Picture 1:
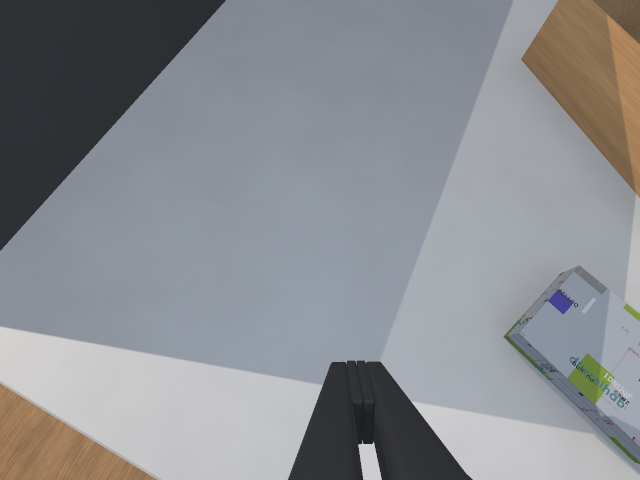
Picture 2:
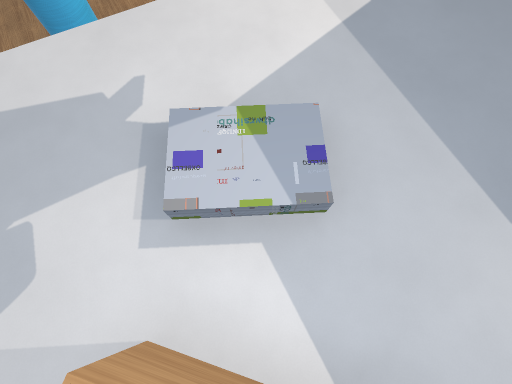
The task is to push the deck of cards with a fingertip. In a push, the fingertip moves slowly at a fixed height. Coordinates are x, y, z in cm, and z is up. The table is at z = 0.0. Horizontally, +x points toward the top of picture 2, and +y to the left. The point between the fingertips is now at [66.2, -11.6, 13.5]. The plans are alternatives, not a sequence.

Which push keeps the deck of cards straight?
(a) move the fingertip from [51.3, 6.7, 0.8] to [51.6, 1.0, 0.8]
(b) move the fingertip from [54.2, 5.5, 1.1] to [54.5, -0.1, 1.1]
(a)

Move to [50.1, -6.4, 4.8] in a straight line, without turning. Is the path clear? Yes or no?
Yes

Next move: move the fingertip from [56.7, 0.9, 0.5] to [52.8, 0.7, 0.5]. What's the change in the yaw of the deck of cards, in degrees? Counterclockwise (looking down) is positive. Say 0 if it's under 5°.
22

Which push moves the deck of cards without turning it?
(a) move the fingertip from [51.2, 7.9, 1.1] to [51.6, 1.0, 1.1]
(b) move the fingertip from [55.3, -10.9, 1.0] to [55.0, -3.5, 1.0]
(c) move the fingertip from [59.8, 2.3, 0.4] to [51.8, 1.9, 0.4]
(a)

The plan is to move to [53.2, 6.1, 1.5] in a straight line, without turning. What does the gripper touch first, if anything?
Nothing

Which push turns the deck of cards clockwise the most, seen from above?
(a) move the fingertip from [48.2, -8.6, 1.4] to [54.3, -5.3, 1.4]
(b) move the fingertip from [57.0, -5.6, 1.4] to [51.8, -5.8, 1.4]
(b)
